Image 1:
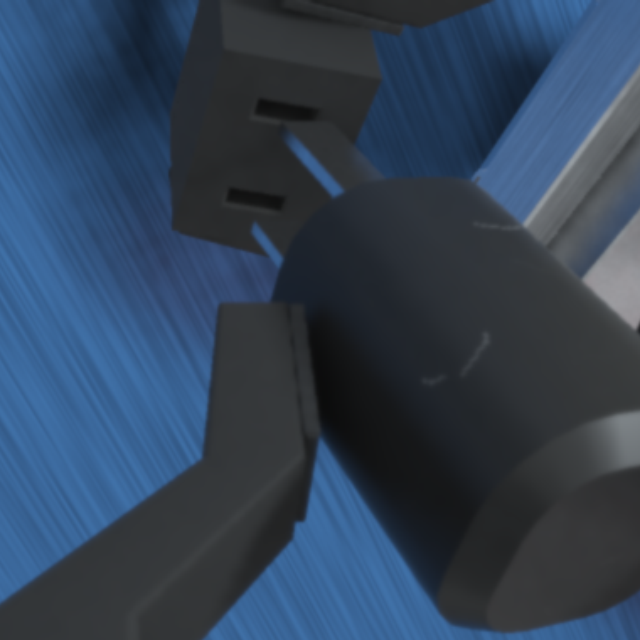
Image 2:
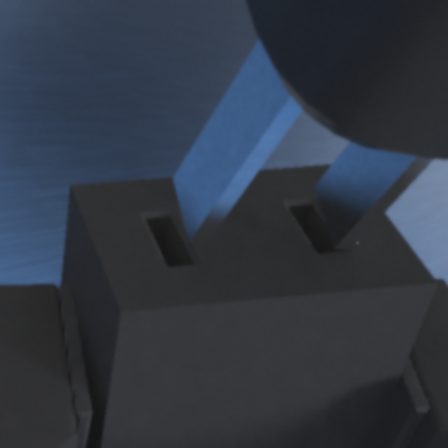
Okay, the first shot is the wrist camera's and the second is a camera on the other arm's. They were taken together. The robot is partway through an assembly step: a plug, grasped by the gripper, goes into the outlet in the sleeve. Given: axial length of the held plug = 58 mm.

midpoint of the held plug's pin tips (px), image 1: (288,176)
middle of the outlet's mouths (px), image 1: (270,159)
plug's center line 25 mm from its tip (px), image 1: (396,304)
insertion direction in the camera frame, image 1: [-0.01, -0.77, 0.64]
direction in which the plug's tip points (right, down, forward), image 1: [-0.36, -0.65, 0.67]
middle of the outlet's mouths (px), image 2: (243,231)
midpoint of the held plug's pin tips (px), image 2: (259,216)
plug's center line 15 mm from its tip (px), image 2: (361,84)
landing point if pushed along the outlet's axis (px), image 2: (252,244)
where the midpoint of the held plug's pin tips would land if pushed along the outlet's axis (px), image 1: (286,161)
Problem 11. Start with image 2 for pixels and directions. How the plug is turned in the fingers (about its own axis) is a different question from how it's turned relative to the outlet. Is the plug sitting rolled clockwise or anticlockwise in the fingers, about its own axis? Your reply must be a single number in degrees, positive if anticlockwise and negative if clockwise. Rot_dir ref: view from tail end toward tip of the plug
-11.3
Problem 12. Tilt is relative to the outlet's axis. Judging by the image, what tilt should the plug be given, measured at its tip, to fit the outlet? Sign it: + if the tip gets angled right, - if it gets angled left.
17.3°
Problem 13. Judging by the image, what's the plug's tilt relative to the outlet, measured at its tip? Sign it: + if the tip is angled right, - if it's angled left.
-17.3°
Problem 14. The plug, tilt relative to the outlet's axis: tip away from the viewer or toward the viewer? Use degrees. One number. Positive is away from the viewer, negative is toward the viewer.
12.4
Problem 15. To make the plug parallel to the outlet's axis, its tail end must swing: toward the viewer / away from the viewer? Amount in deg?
12.4° away
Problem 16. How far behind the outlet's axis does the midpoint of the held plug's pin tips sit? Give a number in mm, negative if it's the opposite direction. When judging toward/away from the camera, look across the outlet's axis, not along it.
-1.7
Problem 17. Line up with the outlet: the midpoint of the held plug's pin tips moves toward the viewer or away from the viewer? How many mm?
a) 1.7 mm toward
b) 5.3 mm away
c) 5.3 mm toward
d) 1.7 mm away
d
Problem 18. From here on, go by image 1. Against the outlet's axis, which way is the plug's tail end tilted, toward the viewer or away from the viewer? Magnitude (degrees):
2.5° toward
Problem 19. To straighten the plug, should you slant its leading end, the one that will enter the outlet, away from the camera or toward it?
toward
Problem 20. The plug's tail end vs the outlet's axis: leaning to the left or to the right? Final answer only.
right
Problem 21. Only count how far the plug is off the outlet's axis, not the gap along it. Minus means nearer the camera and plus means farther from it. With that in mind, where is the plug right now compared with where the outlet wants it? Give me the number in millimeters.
+0.6 mm
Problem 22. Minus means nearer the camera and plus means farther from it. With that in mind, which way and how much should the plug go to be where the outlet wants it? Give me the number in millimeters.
-0.6 mm
